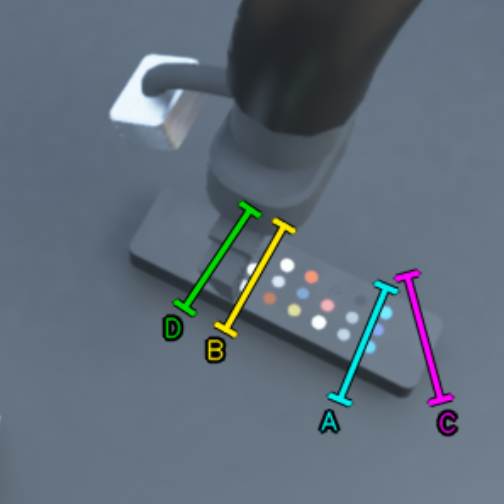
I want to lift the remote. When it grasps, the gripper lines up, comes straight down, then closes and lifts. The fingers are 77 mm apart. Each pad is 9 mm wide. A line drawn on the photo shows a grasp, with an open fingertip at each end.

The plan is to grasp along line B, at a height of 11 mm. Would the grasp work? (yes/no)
yes
